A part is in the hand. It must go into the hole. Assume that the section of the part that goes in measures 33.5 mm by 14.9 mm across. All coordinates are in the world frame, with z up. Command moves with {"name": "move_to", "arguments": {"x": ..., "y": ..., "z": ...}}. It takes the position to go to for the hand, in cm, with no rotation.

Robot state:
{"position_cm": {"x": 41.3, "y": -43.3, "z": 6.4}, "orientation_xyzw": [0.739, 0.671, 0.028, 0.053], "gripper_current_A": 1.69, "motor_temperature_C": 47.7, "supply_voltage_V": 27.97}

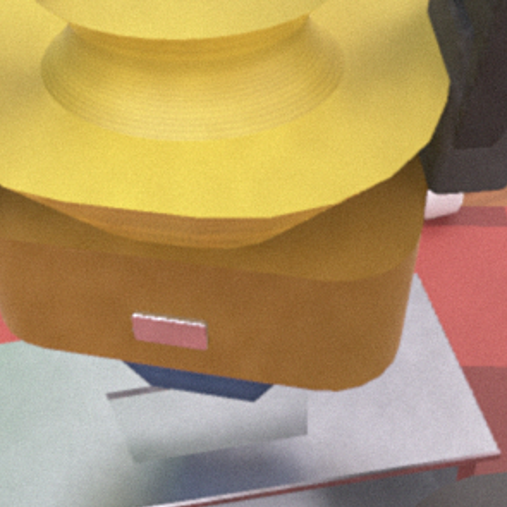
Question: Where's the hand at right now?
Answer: {"x": 41.3, "y": -43.3, "z": 6.4}
